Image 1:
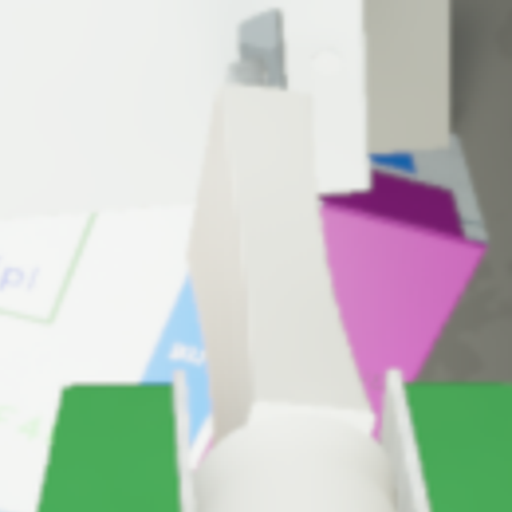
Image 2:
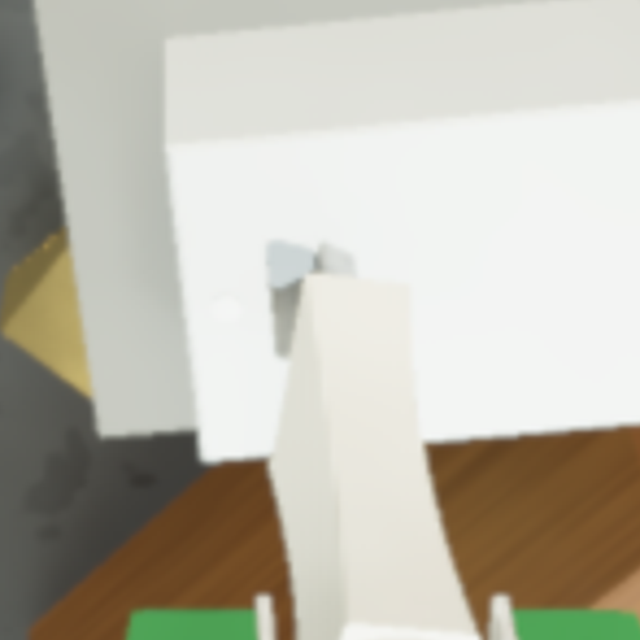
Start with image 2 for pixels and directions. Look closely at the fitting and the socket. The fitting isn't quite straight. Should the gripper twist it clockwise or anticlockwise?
anticlockwise
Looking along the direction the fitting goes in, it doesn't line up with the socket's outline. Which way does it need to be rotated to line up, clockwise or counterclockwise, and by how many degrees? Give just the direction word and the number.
counterclockwise 13
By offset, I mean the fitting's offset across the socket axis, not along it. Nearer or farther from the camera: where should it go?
farther
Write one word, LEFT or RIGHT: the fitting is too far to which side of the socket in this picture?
RIGHT
